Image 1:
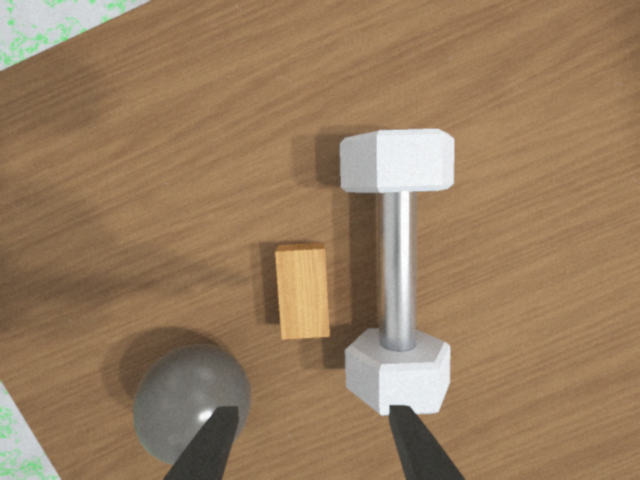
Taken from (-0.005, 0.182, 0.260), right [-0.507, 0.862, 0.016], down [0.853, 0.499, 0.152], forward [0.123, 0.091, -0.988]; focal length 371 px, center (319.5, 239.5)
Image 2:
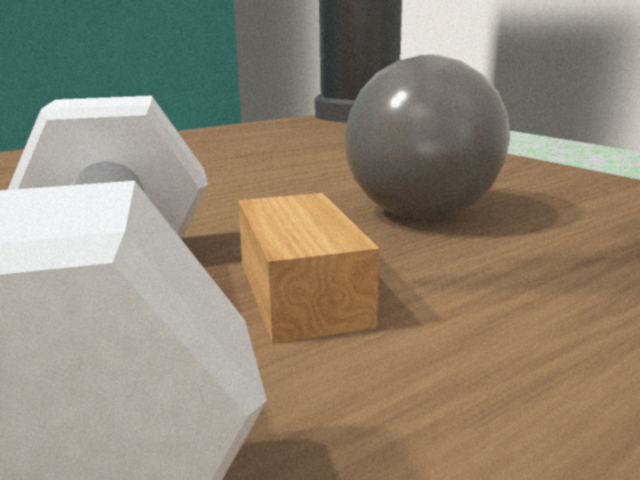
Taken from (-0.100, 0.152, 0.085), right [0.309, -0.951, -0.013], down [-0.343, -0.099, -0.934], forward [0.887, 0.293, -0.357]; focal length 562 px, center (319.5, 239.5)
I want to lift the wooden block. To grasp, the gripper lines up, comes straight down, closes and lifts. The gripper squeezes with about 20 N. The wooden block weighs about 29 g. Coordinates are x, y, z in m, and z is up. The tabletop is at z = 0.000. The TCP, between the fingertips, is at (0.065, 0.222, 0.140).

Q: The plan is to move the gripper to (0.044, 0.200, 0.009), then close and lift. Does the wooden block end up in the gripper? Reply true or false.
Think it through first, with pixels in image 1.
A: Open fingertips: (262, 258) and (339, 258)
Their height above the table: 0.009 m
Way in: clear.
The fingers overlap it by 0.017 m from their tips.
Width at the pads: 0.031 m
Once gripped, the pads press on it head-on.
Weight: about 29 g
Center of mass: (303, 289), 0.021 m horizontally from the middle of where it's gripped
The pads can hold that.
Answer: true

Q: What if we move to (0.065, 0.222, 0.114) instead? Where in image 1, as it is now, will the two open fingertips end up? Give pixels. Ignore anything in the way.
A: (250, 376) and (376, 375)

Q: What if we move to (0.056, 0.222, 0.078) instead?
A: (269, 326) and (372, 326)
